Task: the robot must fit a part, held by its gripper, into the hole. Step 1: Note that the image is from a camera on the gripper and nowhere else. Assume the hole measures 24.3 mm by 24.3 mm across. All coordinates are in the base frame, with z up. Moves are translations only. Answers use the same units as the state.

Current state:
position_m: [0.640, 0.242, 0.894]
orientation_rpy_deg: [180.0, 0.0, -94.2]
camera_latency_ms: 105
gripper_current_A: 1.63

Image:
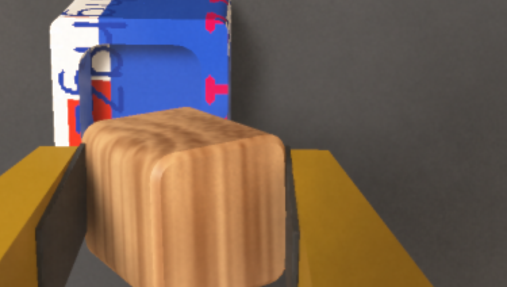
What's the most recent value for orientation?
[180.0, 0.0, -94.2]
